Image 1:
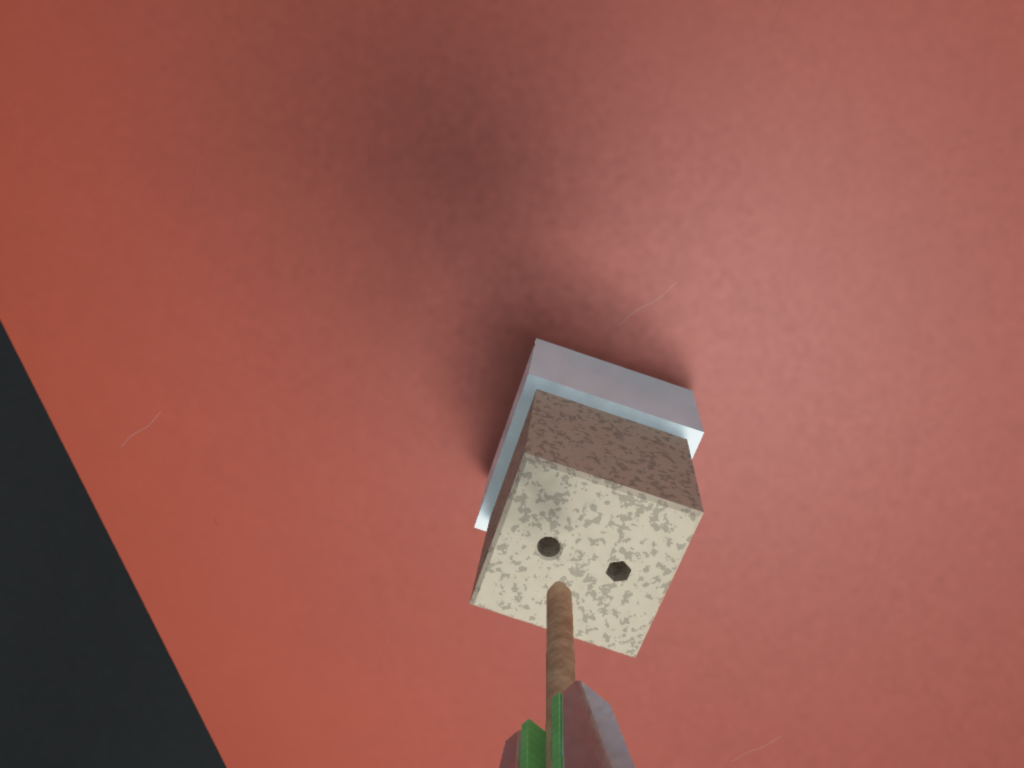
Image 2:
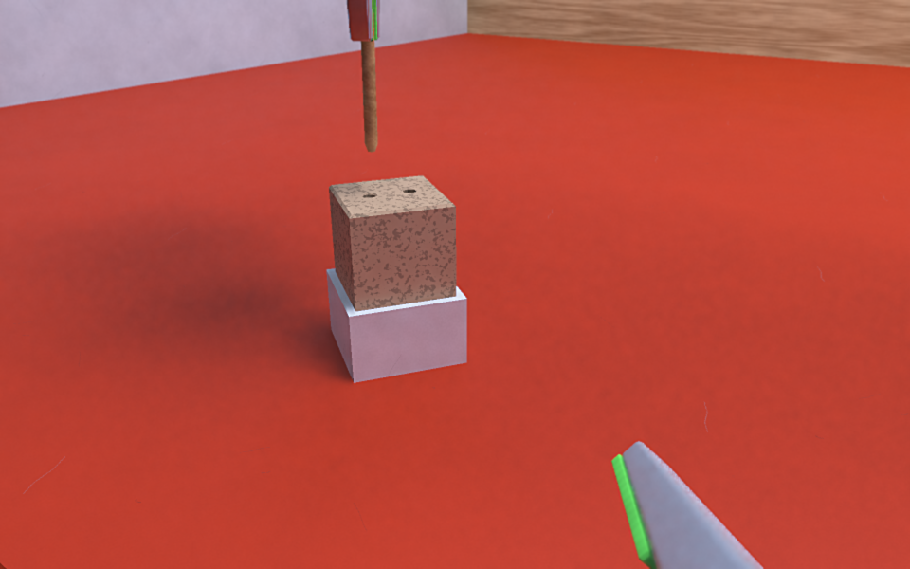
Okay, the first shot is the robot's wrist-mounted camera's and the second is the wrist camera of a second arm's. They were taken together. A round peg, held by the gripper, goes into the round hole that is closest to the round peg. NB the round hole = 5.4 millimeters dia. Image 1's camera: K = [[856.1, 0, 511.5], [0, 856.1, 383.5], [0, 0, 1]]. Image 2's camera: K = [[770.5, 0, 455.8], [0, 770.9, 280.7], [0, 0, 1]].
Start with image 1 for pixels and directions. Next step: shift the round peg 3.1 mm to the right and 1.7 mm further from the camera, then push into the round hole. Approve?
Not yet. That move goes the wrong way. Tilt the round peg's rear end 3° to the left and 3° further from the camera, pivoting on its leading end. Shift the round peg 3.1 mm to the left and 1.7 mm further from the camera. Then push it straight in.
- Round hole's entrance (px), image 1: [548, 548]
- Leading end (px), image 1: [559, 587]
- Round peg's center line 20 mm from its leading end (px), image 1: [560, 643]
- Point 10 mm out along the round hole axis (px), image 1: [546, 572]
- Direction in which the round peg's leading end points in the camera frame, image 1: [0.04, -0.31, 0.95]
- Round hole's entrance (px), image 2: [369, 195]
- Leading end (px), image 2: [371, 151]
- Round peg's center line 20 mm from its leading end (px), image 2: [369, 100]
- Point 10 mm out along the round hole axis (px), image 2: [367, 171]
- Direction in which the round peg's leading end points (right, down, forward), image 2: [0.00, 0.94, 0.34]
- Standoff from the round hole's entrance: 17.3 mm
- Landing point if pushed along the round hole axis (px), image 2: [373, 193]
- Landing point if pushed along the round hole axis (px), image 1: [562, 543]
